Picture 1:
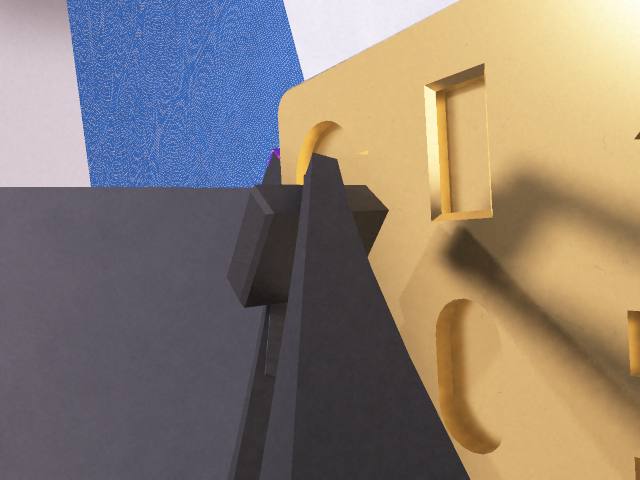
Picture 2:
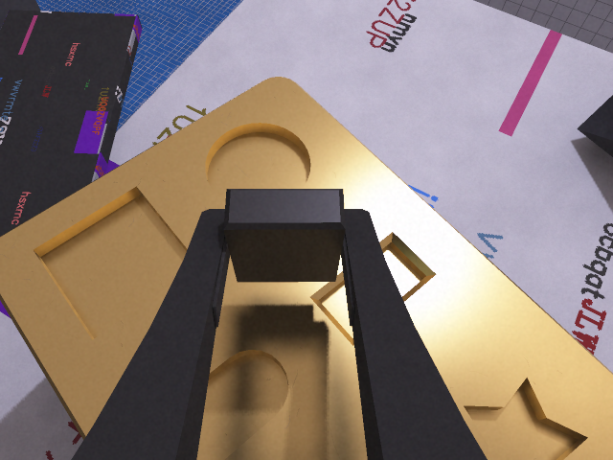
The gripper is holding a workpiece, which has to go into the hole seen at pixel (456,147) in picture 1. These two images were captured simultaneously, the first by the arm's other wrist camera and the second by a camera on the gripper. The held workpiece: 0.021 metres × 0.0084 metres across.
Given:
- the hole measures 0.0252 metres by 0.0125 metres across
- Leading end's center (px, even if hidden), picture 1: [361, 240]
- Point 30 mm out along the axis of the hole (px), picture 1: [329, 139]
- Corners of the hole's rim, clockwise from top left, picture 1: [429, 91], [478, 73], [485, 209], [436, 213]
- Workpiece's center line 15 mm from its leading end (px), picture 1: [297, 245]
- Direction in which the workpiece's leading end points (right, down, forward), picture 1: [0.84, -0.05, 0.54]
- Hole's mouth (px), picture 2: [374, 285]
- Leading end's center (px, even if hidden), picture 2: [286, 265]
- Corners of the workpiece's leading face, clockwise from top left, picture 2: [243, 252], [330, 252], [331, 279], [241, 279]
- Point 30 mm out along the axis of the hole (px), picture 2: [395, 228]
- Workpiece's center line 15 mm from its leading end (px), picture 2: [285, 234]
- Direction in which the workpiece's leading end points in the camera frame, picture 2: [-0.02, 0.47, 0.88]
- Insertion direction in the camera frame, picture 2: [-0.02, 0.47, 0.88]
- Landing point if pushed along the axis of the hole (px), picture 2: [287, 290]
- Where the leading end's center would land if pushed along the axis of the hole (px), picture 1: [416, 237]
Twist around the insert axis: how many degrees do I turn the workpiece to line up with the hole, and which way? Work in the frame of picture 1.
39.3°, counterclockwise
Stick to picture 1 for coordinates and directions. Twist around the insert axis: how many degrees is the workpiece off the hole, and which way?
39.3°, clockwise
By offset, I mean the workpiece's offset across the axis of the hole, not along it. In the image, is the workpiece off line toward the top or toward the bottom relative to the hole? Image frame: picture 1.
Toward the bottom
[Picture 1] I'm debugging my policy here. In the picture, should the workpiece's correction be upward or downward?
Upward
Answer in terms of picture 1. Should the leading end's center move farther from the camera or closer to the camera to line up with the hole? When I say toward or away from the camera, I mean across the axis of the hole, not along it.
Closer
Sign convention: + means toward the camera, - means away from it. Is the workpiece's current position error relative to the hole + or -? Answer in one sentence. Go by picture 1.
The error is -.
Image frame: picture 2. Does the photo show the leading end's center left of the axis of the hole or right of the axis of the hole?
Left
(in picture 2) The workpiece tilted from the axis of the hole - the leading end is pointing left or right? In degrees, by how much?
0.0 degrees
